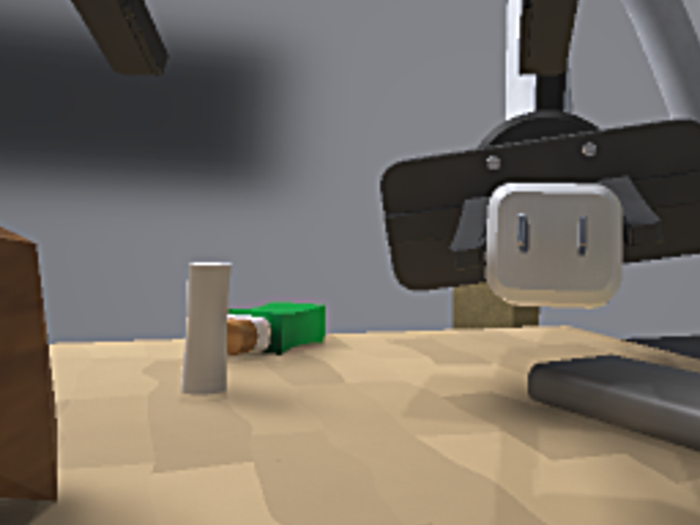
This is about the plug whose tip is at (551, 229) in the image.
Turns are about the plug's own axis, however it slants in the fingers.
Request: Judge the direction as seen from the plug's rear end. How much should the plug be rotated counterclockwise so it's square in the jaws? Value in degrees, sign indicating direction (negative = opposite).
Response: -9.7
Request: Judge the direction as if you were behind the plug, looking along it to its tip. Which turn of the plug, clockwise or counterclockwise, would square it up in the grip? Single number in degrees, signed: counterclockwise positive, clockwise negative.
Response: -9.7
